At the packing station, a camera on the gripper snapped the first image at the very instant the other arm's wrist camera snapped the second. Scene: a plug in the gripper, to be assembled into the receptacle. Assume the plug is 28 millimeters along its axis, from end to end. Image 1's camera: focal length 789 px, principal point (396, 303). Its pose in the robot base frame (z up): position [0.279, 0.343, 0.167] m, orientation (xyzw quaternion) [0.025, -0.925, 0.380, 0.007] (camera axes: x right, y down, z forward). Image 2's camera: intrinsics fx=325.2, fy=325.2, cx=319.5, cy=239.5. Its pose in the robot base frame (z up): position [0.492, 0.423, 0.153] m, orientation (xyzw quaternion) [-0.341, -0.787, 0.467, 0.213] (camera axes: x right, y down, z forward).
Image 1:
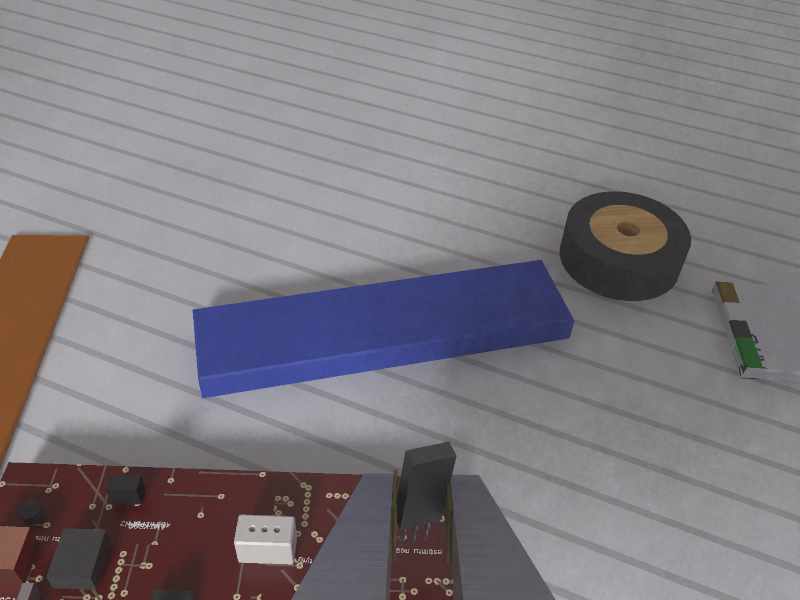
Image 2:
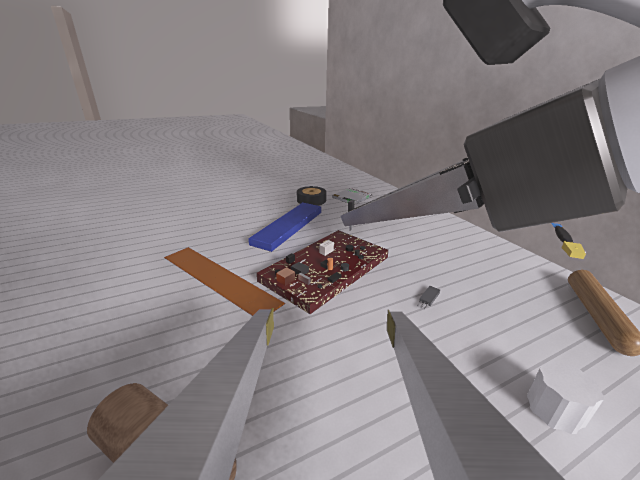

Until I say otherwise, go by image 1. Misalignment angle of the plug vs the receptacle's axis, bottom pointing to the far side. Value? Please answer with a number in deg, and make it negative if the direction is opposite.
-6
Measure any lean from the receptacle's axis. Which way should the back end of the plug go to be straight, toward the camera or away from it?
Toward the camera, by 6°.
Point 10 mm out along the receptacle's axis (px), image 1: (260, 503)
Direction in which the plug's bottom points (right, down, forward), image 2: [0.01, 0.93, 0.36]
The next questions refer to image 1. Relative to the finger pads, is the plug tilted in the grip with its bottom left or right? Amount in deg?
Left, 6°
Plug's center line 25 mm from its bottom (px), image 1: (429, 461)
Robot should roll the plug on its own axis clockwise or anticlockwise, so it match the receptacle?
clockwise
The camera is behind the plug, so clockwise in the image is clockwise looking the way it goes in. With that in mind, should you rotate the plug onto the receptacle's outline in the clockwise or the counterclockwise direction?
Rotate it in the clockwise direction.
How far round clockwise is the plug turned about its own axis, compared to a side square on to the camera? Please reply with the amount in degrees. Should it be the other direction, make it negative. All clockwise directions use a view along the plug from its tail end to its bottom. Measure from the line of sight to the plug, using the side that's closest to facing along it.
-31
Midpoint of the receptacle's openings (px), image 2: (326, 243)
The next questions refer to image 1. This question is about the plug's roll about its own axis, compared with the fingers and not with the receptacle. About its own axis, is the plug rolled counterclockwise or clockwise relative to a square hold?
Counterclockwise
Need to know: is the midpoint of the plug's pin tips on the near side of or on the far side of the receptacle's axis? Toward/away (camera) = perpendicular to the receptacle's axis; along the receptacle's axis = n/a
Near side
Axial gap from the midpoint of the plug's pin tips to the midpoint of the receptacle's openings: 3 mm
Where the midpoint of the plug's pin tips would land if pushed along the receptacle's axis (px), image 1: (412, 547)
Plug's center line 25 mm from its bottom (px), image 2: (351, 203)
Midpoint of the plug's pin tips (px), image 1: (412, 540)
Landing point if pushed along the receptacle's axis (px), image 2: (350, 232)
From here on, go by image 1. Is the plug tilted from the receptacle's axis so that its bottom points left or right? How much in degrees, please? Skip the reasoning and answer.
Left, 5°
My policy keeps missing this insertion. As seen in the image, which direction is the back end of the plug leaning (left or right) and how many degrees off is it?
Right, 5 degrees
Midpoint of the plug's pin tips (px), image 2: (350, 230)
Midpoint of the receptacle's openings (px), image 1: (264, 529)
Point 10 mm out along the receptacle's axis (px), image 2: (327, 233)
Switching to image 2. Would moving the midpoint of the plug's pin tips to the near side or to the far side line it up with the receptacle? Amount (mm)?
Near side, 23 mm
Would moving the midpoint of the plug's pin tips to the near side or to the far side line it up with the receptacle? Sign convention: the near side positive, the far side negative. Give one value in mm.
23
